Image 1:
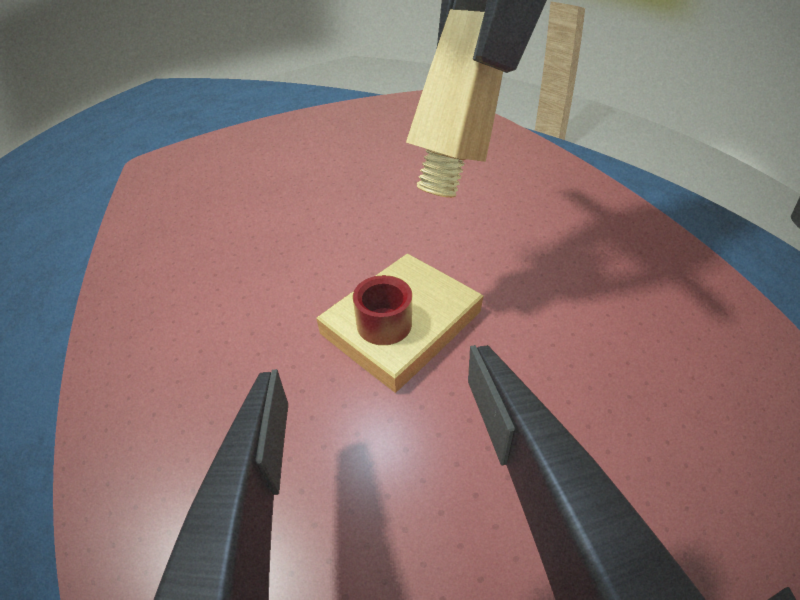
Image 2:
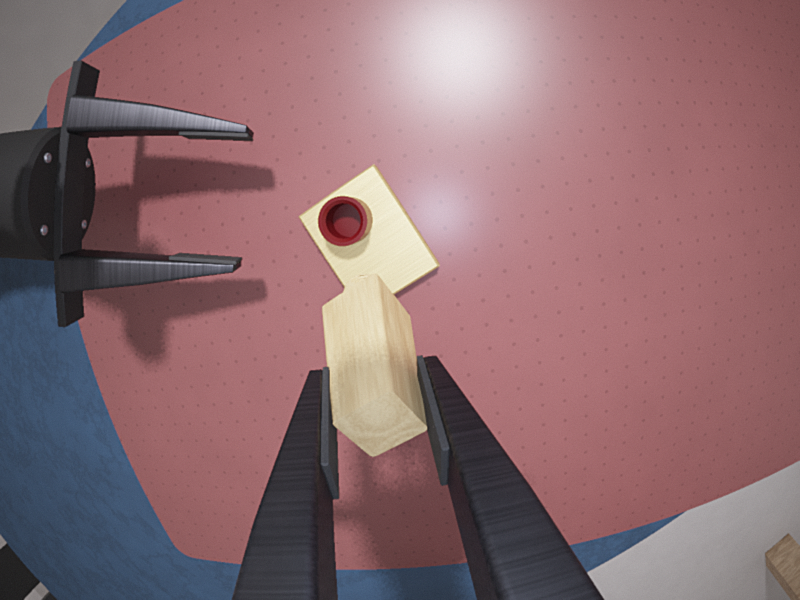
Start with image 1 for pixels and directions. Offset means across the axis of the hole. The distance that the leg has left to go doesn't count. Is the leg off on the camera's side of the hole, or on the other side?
the other side
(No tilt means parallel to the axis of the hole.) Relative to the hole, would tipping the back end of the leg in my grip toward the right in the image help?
No
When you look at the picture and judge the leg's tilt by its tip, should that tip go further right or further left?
The tip should go further right.
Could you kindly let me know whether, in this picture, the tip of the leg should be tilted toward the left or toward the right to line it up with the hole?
The tip should be tilted toward the right.
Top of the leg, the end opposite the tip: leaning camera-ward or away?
Away
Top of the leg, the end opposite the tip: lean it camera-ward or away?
Camera-ward
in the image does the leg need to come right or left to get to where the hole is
left
